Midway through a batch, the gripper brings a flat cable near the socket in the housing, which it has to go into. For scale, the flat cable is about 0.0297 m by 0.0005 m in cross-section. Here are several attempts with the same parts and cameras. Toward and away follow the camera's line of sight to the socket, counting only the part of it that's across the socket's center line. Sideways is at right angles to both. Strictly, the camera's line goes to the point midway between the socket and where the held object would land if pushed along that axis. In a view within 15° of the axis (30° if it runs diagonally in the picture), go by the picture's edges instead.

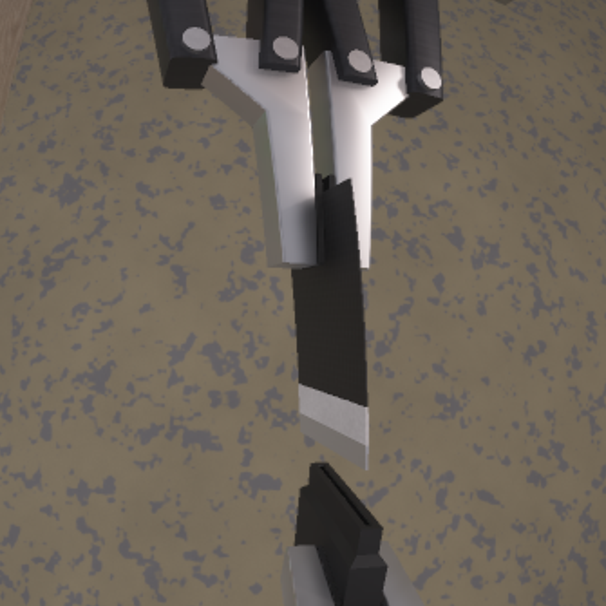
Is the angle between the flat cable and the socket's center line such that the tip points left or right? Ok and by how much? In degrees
right, 6°
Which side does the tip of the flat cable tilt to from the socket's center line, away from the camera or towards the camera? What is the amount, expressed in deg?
towards, 2°
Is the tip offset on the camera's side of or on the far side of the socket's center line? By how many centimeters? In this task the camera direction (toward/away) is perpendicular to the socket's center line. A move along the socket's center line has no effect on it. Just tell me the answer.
camera's side, 0.51 cm
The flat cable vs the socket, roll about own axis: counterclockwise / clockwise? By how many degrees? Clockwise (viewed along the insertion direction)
counterclockwise, 6°
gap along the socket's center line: 1.00 cm

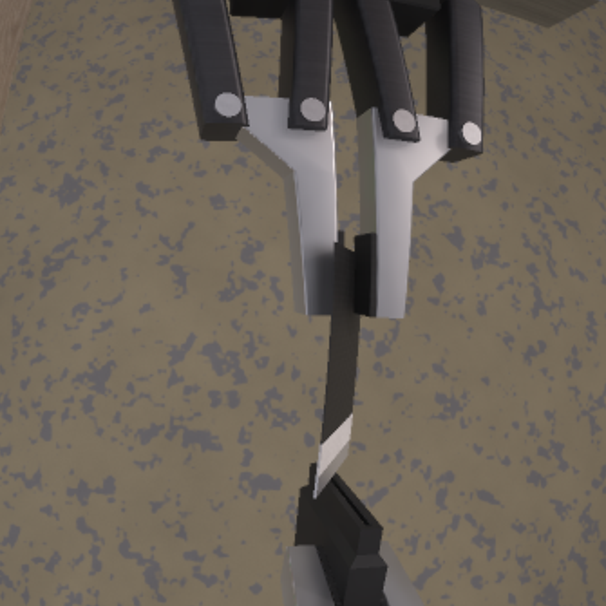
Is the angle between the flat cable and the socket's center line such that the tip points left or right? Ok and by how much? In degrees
left, 1°
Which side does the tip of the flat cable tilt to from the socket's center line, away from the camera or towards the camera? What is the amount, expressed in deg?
towards, 1°
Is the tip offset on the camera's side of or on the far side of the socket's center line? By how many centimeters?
far side, 0.56 cm
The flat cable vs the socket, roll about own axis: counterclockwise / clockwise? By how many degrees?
clockwise, 31°
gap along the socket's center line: 0.12 cm
